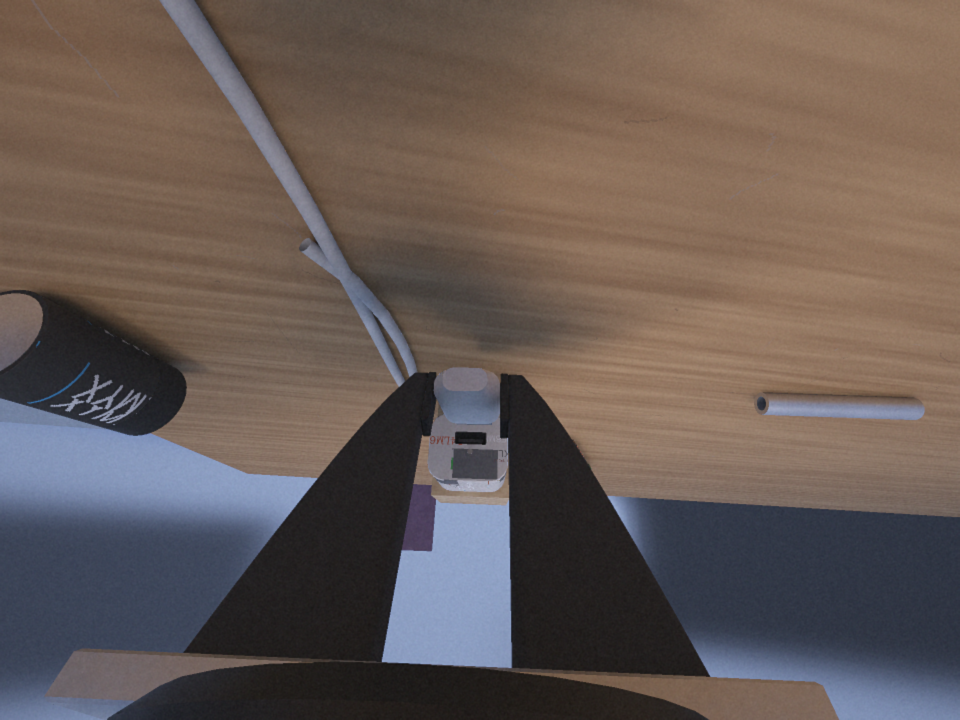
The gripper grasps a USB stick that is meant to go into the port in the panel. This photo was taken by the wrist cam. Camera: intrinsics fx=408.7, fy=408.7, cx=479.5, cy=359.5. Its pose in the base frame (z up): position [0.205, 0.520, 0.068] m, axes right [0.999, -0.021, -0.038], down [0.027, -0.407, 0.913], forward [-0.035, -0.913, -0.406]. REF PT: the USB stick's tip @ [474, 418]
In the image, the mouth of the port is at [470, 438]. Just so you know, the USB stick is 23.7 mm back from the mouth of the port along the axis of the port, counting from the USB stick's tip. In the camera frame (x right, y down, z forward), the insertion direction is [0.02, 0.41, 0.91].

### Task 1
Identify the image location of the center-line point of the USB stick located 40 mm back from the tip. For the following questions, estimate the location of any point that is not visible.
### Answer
[464, 379]
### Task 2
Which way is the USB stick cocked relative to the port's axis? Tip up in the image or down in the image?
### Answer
Up
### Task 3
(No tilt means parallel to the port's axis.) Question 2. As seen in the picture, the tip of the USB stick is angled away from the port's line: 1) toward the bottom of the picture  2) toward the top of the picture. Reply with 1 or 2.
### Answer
2
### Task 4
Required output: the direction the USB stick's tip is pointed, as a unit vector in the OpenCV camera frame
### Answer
[0.05, 0.38, 0.92]
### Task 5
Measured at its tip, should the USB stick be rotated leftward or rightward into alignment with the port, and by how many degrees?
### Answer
Leftward, 2°
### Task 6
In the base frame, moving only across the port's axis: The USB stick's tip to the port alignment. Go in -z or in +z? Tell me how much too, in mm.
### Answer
+z, 1.2 mm
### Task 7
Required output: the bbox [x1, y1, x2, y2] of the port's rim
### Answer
[454, 431, 486, 444]
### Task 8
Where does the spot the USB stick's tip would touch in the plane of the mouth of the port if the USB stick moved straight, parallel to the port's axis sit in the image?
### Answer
[476, 435]
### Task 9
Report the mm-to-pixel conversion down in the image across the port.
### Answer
2.5
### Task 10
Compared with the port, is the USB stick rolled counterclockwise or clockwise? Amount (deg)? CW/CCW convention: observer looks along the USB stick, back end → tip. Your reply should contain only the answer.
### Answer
0°
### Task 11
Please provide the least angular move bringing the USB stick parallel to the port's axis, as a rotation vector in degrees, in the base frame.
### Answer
[-2, 0, -2]
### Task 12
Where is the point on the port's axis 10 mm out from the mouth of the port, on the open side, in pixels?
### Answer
[469, 431]
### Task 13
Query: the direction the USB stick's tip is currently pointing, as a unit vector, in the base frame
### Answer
[0.03, -1.00, -0.03]
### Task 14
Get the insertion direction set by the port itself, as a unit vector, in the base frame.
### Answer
[0.00, -1.00, 0.00]
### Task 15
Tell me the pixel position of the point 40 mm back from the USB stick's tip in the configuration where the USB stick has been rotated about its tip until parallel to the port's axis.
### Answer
[469, 375]
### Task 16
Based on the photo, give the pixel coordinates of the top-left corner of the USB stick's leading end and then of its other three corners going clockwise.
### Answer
[457, 411], [492, 412], [491, 425], [456, 424]
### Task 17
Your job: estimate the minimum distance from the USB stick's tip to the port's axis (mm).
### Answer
2.6 mm
